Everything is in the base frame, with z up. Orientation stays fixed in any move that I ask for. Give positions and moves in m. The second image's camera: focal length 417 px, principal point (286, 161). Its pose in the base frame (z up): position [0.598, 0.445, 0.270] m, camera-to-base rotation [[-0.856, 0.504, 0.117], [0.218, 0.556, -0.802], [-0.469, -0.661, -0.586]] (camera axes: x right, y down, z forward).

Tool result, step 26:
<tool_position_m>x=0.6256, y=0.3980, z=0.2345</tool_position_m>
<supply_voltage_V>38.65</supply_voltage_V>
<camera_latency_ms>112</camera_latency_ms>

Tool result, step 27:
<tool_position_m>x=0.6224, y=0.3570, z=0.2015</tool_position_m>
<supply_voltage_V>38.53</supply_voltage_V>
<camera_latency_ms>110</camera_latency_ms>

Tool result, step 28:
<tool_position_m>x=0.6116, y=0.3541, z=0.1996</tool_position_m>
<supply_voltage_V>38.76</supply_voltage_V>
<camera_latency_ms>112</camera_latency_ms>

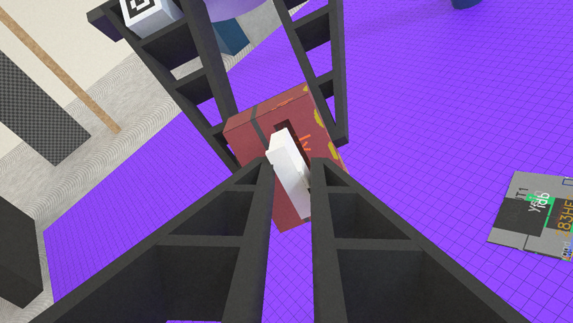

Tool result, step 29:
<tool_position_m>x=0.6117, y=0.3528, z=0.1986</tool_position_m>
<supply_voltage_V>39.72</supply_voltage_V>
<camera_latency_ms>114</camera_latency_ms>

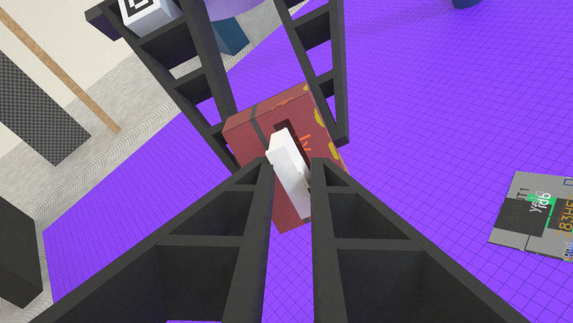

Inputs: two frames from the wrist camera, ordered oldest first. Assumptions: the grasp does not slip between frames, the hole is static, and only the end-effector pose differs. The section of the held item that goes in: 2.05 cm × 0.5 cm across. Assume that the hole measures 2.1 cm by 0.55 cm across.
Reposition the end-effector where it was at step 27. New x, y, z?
x=0.6224, y=0.3570, z=0.2015

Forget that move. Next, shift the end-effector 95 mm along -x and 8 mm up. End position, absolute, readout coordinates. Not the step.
x=0.5167, y=0.3528, z=0.2066

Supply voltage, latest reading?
39.72 V
